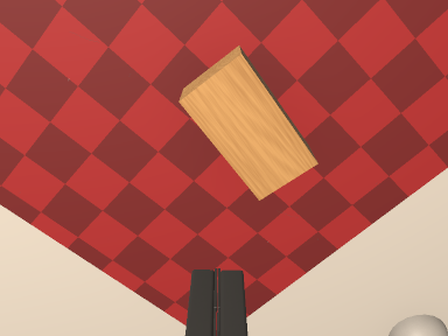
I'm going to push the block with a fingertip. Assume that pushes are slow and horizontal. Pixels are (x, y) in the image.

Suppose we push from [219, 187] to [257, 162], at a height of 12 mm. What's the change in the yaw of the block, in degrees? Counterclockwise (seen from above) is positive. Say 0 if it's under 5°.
24
